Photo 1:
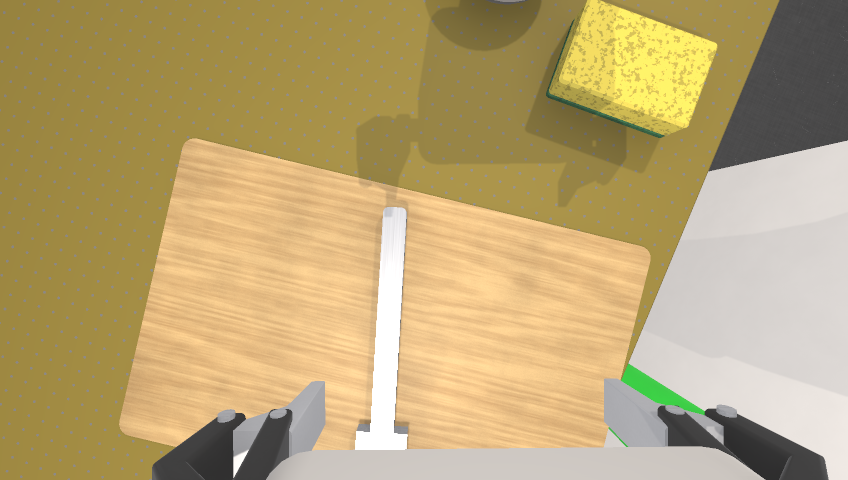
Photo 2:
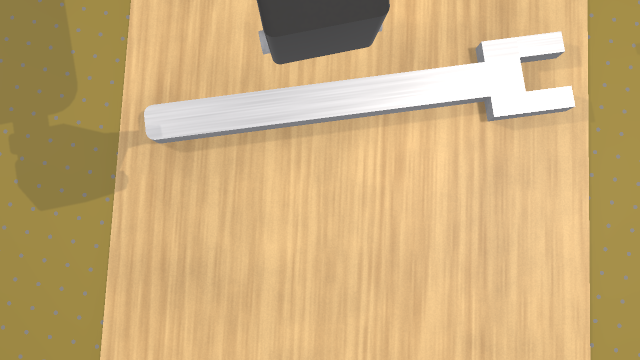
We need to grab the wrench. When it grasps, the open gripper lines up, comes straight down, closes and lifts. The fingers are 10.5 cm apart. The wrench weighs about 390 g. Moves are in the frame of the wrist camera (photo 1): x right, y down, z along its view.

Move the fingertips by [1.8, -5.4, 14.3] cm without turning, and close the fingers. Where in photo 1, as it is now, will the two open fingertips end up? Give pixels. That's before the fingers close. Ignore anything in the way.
[399, 249] and [531, 248]

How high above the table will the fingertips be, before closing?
0.7 cm

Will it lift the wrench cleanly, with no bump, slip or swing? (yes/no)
no

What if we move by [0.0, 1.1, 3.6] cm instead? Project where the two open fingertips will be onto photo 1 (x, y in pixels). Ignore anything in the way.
[346, 389] and [564, 387]
